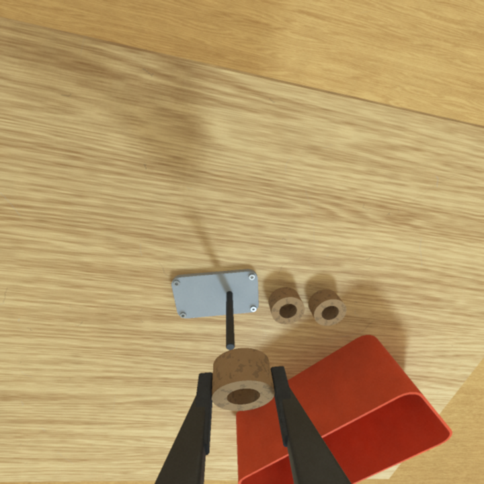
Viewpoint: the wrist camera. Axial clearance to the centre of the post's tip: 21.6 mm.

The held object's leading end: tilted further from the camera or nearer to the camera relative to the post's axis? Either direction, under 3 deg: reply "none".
nearer
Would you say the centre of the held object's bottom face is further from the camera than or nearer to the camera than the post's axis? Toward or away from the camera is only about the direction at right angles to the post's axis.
nearer
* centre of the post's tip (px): [230, 347]
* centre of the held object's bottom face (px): [241, 364]
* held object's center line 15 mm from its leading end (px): [243, 394]
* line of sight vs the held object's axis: 62 deg
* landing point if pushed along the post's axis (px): [239, 333]
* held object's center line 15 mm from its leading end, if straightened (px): [243, 392]
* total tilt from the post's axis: 9 deg
